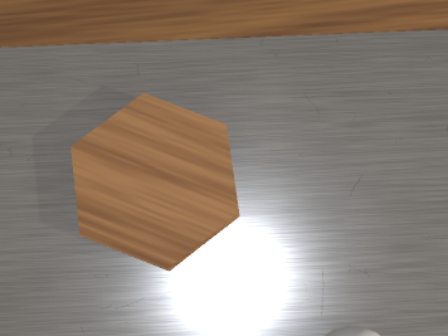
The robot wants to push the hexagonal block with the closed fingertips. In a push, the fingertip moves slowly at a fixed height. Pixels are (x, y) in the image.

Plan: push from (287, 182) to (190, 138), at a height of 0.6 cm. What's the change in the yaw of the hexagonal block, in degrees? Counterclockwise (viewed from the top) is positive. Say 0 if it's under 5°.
25

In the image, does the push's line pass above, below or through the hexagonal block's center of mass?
Above it

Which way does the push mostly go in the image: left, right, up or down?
left
